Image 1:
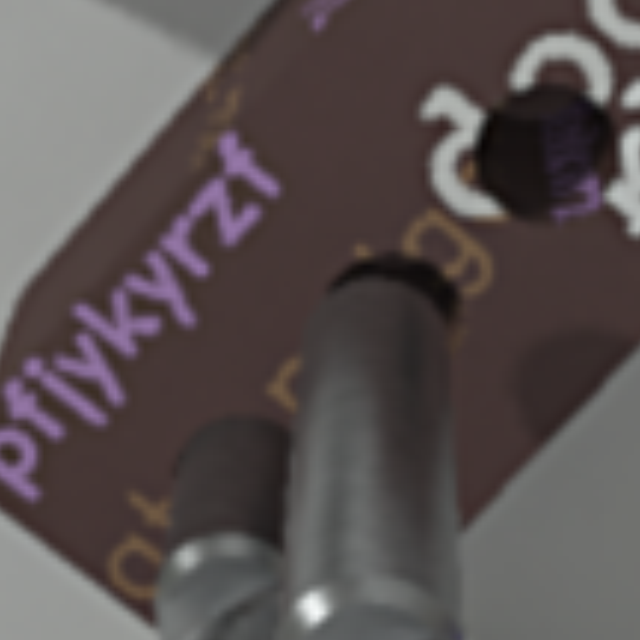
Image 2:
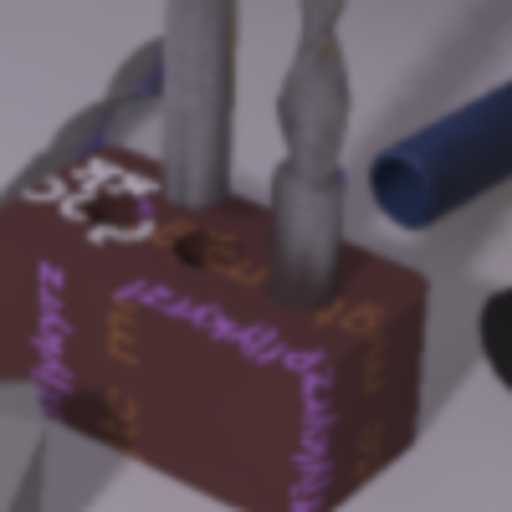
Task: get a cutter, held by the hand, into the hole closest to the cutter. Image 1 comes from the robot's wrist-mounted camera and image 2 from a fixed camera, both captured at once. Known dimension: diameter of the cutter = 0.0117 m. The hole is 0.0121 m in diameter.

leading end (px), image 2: [195, 194]
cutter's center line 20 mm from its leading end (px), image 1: [373, 448]
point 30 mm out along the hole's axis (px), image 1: [392, 473]
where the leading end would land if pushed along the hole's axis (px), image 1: [376, 290]
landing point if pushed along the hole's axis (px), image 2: [193, 253]
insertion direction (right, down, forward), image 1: [0.03, -0.33, 0.94]

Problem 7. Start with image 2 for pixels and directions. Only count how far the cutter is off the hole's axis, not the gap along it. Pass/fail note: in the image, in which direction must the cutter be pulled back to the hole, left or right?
Right

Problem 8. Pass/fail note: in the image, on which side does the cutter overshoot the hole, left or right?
Left
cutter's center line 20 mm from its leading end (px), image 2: [198, 88]
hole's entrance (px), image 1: [392, 321]
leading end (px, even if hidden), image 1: [374, 343]
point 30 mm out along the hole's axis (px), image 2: [215, 93]
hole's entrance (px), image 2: [209, 249]
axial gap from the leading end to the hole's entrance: 11.7 mm

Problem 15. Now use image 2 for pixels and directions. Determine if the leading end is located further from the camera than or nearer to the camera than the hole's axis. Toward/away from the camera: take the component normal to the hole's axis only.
nearer
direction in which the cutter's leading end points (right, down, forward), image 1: [0.03, -0.33, 0.94]
